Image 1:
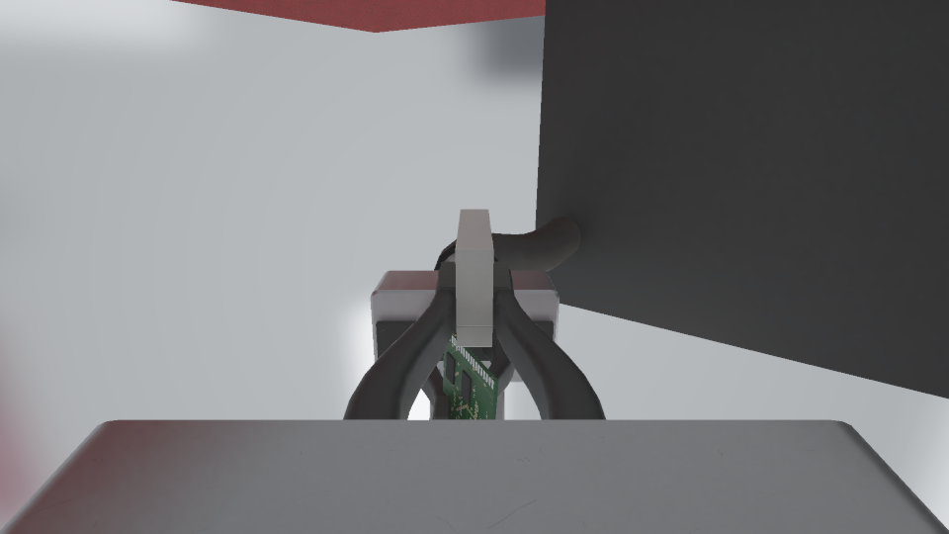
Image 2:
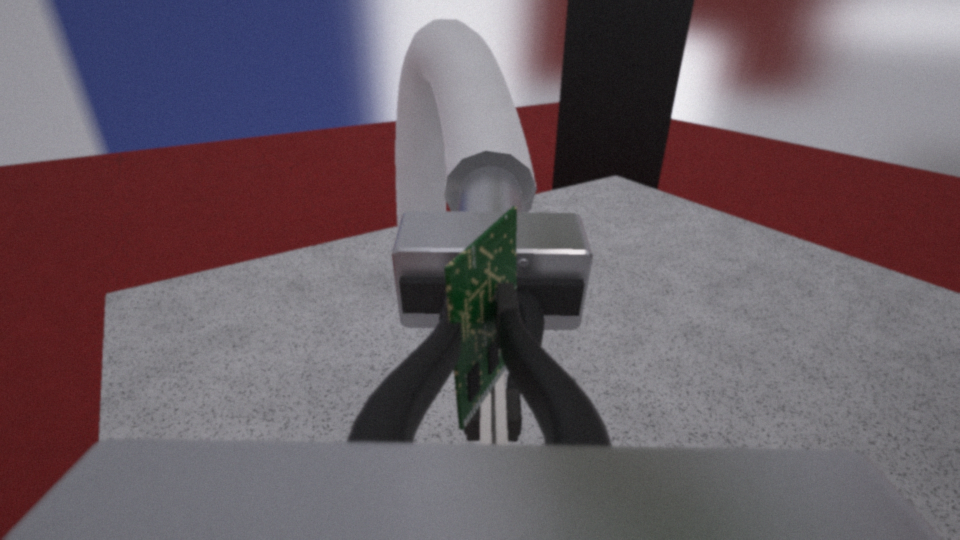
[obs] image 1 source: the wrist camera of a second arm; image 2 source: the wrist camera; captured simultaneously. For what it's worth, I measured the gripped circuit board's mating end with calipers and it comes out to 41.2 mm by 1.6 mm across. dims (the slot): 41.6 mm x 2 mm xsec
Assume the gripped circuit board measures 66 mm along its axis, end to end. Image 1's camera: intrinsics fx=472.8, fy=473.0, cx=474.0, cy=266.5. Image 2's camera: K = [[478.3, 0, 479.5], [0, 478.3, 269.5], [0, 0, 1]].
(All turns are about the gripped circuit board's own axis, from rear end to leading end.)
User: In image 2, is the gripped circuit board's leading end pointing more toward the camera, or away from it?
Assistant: Away
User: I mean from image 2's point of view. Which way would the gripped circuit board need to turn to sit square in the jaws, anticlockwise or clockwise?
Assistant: Anticlockwise
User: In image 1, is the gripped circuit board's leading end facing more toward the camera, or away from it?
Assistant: Toward
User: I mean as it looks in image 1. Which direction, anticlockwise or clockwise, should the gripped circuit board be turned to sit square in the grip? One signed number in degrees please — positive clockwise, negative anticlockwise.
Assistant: 29
